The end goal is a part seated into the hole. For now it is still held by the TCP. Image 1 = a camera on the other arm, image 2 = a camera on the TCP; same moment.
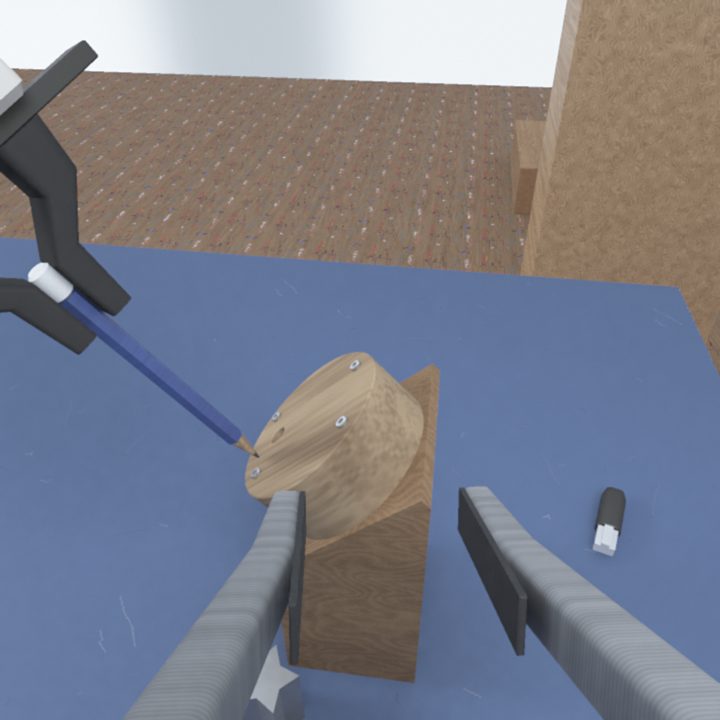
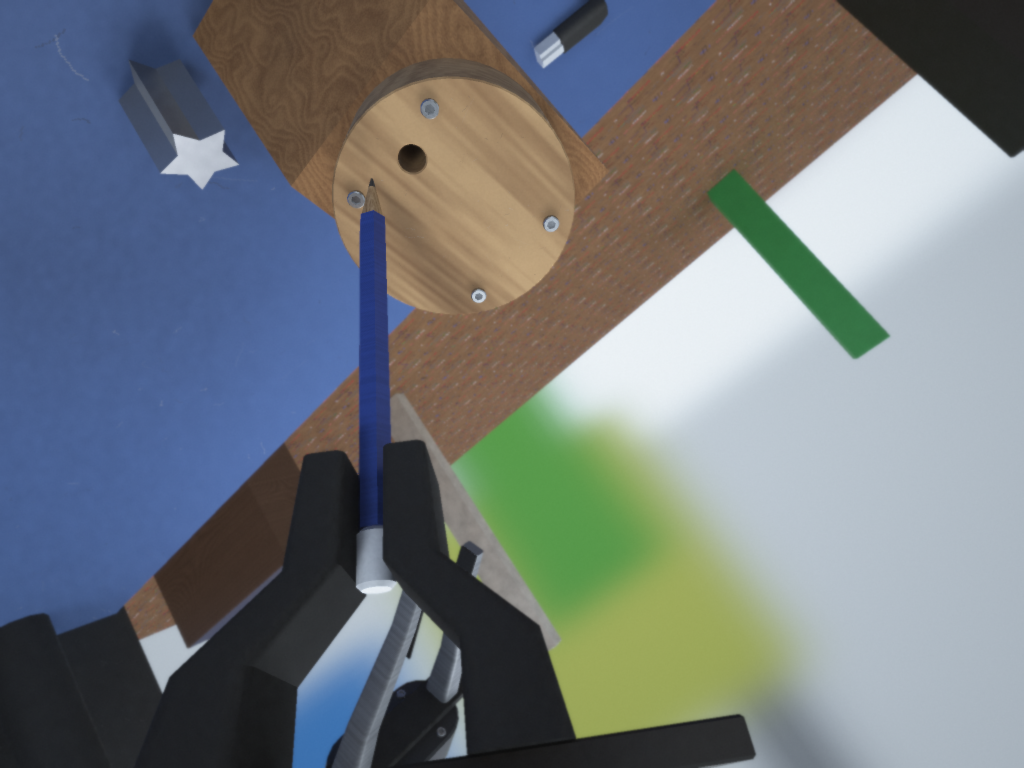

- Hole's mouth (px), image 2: (412, 159)
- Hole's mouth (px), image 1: (277, 435)
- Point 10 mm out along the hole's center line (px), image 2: (411, 169)

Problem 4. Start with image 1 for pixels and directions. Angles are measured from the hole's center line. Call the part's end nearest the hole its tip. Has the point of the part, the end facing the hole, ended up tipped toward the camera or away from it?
Away from it

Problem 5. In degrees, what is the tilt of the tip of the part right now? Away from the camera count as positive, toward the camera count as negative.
+21°

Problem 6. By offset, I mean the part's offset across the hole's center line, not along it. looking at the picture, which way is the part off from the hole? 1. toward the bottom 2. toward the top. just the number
1

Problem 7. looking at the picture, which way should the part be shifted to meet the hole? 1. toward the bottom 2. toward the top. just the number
2
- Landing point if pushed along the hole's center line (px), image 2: (372, 177)
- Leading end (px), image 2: (371, 179)
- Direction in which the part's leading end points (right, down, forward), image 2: [-0.13, -0.85, 0.51]
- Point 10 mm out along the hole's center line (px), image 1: (261, 421)

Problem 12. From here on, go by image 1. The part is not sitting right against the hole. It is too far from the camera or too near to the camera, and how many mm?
Too near to the camera, by 5.0 mm.

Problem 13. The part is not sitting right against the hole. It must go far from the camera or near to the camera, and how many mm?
Far from the camera, by 5.0 mm.
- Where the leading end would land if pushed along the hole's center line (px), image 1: (262, 459)
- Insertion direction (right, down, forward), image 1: [0.67, 0.64, 0.37]
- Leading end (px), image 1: (258, 457)
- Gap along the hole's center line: 2.0 mm
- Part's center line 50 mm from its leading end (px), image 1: (186, 396)
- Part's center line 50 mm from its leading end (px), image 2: (373, 305)

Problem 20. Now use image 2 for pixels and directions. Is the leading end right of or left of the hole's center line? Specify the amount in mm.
Left, 10.8 mm

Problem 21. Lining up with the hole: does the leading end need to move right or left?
Right
